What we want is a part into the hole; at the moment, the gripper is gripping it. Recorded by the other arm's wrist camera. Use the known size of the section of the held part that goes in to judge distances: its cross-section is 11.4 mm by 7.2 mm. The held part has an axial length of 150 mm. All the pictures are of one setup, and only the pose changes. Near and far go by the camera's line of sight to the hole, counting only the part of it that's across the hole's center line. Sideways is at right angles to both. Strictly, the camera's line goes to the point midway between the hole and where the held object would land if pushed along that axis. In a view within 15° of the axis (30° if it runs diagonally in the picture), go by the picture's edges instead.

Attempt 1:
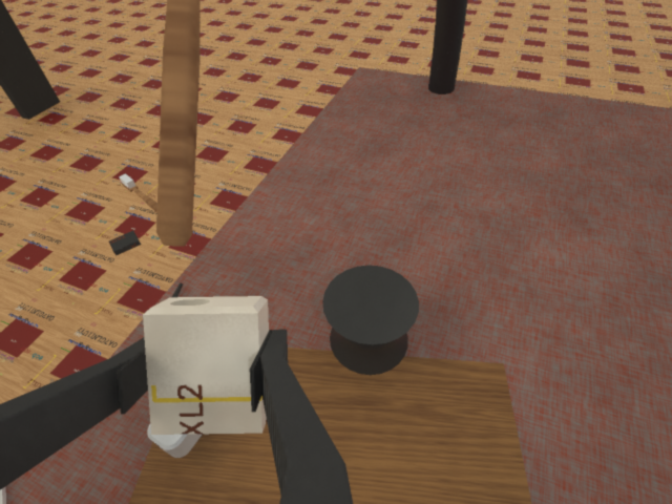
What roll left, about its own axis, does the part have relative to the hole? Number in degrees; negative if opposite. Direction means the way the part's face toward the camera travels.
0
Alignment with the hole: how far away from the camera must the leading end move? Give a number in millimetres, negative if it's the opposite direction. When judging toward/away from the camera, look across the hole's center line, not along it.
-5.4
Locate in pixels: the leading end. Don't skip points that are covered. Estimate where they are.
[173, 245]
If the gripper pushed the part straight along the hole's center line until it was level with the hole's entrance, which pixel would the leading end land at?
[177, 300]
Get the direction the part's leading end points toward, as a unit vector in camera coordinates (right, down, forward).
[-0.07, 0.99, 0.08]

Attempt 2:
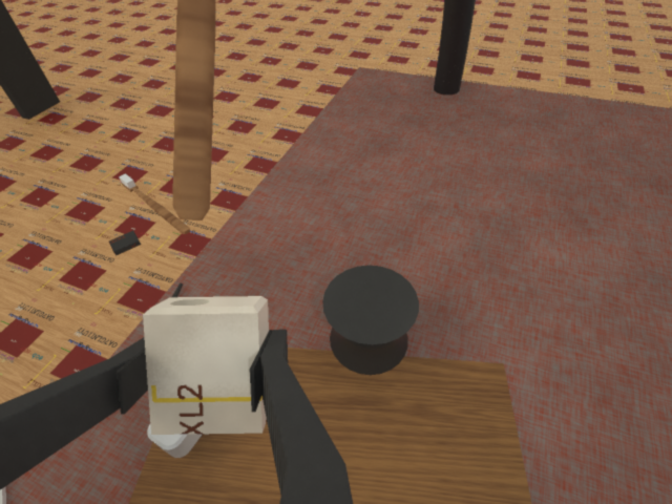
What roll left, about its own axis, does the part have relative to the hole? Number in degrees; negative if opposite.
-14
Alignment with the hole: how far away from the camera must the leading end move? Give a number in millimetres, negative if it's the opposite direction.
-0.2
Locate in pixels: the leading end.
[191, 219]
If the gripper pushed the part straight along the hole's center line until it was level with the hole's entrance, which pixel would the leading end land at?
[195, 301]
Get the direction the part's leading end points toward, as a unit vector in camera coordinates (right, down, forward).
[-0.07, 0.99, 0.11]

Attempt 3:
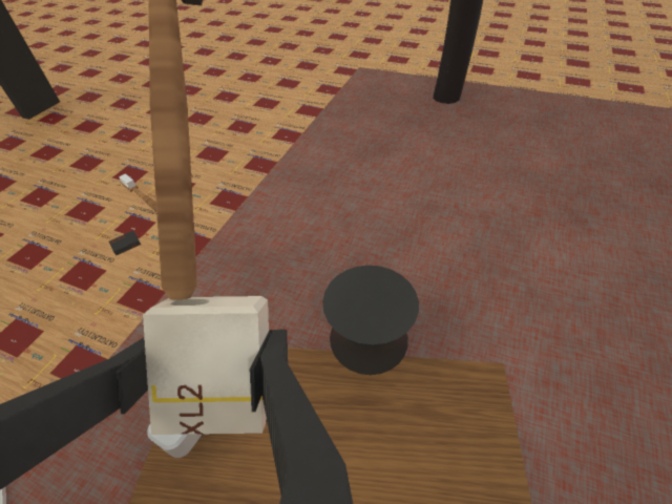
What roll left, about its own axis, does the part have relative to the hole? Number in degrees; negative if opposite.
0
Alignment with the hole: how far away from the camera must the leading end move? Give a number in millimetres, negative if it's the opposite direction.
-3.9
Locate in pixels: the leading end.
[180, 298]
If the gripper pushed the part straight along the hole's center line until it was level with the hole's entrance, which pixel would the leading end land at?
[180, 300]
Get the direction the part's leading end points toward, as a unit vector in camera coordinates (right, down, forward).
[0.01, 0.99, 0.11]

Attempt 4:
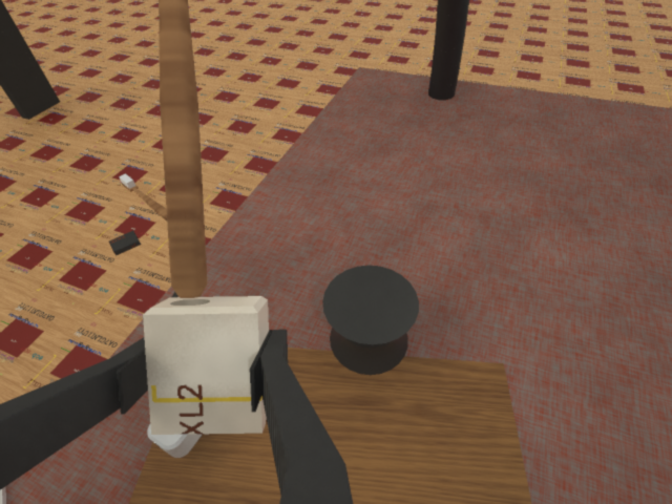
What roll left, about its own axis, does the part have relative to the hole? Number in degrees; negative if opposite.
0
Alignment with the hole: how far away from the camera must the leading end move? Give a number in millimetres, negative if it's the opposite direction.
0.0
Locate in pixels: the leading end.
[190, 296]
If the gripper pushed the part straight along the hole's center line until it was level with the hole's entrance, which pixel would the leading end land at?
[190, 302]
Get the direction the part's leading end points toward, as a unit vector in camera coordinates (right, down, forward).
[0.01, 0.99, 0.11]

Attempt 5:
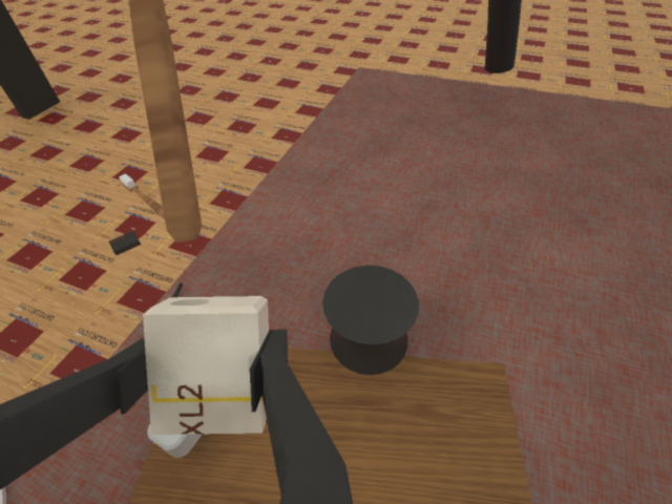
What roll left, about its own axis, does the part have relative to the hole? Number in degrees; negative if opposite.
10
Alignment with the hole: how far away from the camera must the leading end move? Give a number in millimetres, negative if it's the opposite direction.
0.1
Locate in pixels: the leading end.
[186, 240]
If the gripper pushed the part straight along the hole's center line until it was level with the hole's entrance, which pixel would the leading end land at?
[190, 302]
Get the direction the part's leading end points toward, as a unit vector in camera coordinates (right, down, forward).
[0.13, 0.99, 0.10]

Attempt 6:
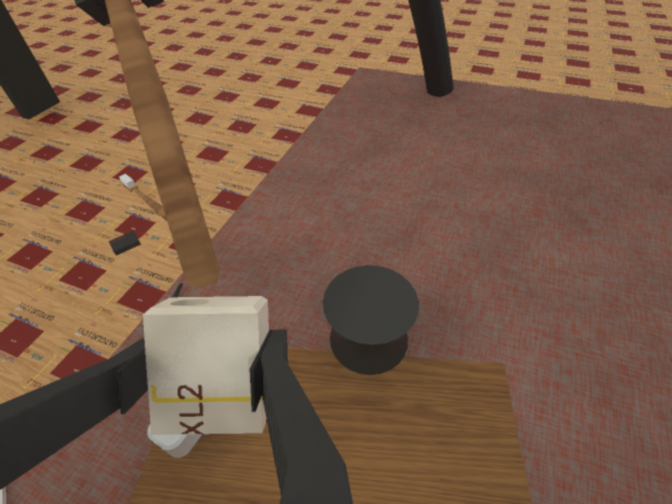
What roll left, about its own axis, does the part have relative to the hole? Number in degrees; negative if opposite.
-2
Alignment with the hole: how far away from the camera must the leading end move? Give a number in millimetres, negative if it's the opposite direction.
2.5
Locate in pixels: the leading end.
[206, 285]
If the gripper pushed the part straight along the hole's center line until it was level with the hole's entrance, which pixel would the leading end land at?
[207, 302]
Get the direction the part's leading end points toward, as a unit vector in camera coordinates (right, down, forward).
[0.29, 0.96, 0.01]

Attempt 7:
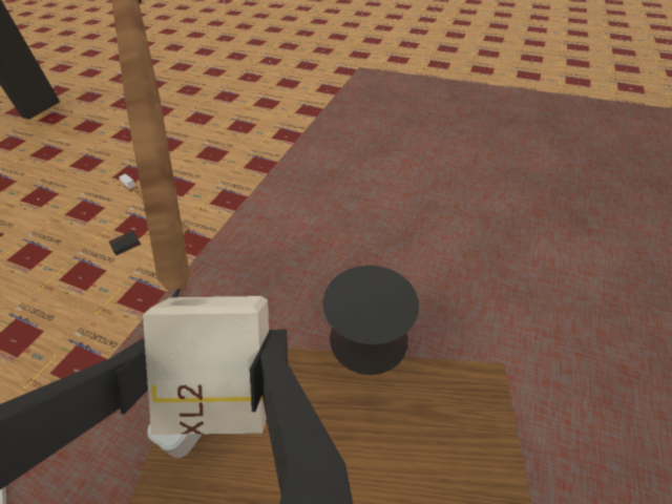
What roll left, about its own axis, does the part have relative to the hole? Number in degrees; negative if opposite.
19
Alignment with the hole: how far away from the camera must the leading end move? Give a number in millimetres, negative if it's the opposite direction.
-5.1
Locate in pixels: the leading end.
[175, 288]
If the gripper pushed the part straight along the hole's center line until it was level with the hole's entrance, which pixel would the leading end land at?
[176, 300]
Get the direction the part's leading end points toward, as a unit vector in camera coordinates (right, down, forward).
[0.13, 0.99, 0.10]

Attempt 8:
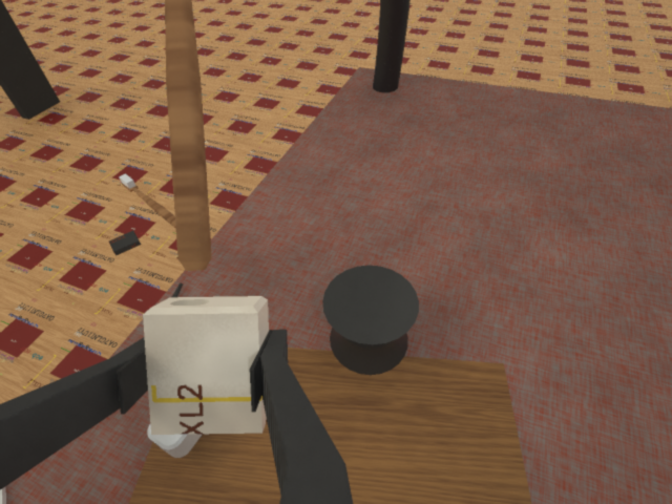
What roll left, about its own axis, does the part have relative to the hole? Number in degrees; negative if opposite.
3
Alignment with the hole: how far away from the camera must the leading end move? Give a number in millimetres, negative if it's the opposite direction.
-8.2
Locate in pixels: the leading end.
[195, 269]
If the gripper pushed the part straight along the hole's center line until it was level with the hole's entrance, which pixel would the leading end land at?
[197, 296]
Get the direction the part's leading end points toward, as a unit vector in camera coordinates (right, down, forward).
[0.04, 1.00, 0.08]
